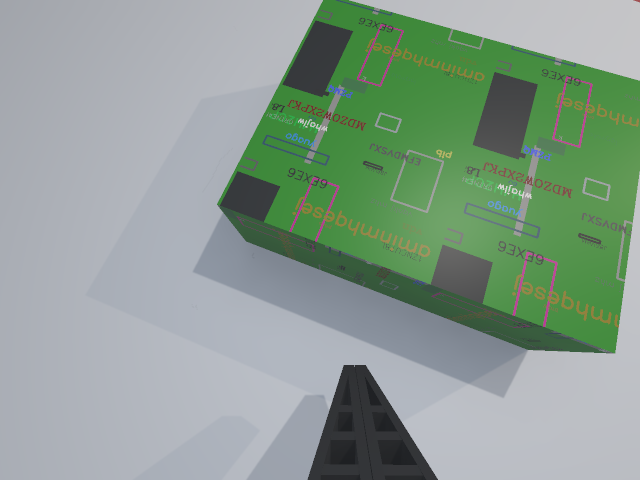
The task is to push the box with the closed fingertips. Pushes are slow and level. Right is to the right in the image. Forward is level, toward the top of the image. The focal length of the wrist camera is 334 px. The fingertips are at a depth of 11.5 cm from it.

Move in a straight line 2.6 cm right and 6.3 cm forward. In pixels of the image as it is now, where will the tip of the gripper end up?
(415, 207)

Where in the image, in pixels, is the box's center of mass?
(426, 171)

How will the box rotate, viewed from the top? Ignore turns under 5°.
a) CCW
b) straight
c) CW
b
